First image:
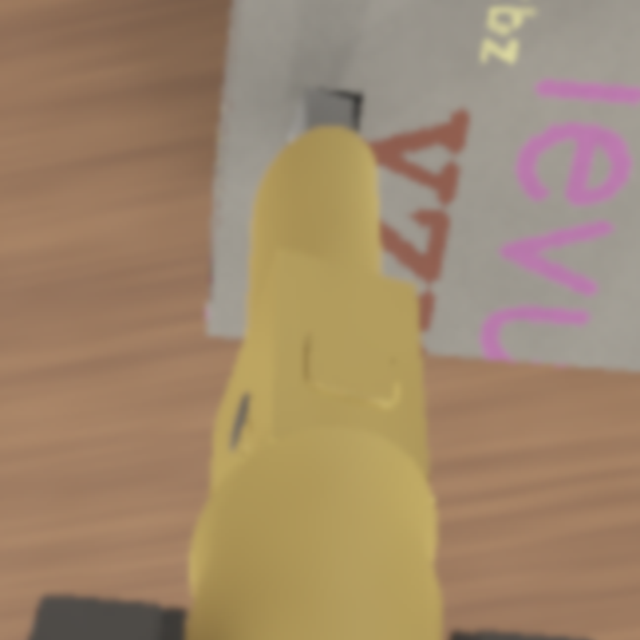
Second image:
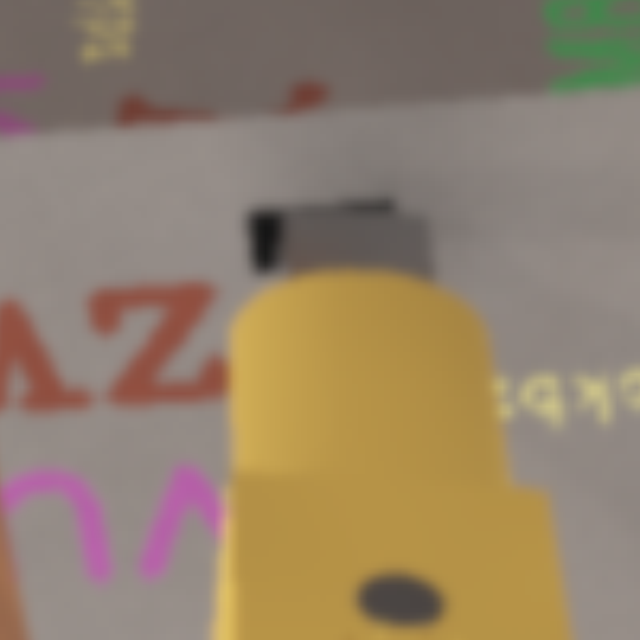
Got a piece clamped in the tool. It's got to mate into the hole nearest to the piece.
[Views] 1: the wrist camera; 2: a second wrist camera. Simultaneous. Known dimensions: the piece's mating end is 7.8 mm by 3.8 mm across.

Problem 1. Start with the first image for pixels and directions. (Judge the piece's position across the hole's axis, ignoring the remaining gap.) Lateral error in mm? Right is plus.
-1 mm

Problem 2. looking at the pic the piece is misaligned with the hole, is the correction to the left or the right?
to the right

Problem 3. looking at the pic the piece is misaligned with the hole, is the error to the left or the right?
to the left

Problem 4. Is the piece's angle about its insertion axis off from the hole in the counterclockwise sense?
No.

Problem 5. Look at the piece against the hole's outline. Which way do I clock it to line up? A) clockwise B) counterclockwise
B

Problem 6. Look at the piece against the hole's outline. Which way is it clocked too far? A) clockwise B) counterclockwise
A

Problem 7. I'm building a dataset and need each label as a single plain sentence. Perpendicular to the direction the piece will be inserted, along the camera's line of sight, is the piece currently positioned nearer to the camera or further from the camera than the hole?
It is positioned nearer to the camera.

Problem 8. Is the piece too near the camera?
Yes

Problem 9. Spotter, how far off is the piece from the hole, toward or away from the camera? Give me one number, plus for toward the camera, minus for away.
+2 mm

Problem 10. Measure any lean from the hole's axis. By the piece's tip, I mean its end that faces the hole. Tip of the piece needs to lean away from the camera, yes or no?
No

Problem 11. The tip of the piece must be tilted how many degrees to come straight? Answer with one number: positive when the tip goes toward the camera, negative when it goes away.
+3.3°
